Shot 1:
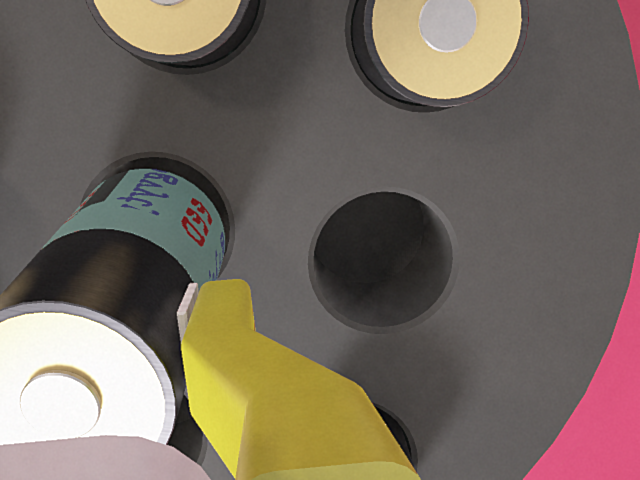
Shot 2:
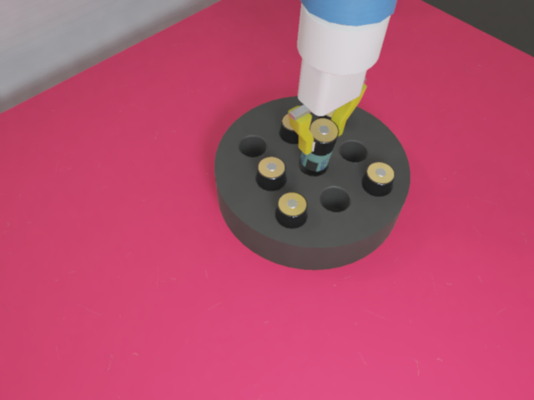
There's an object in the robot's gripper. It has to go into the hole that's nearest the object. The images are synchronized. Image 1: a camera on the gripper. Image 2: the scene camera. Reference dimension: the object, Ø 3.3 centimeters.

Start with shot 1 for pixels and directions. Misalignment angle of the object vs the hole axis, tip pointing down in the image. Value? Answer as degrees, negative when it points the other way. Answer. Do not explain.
-10.0
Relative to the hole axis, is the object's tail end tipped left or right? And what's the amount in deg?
Left, 2.0°
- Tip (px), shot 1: (152, 238)
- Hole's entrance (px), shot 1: (156, 229)
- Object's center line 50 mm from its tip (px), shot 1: (85, 360)
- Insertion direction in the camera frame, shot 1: [-0.04, -0.23, 0.97]
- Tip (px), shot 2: (314, 159)
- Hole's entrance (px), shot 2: (313, 164)
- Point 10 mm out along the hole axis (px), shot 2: (314, 159)
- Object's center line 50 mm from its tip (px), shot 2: (322, 135)
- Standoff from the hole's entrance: 9 mm
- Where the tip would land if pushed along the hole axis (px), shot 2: (313, 164)
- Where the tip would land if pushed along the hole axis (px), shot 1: (159, 229)
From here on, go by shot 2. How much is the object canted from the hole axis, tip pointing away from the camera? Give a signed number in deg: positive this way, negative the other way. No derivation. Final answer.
8.7
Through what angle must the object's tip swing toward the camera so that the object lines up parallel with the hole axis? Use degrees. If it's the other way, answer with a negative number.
8.7
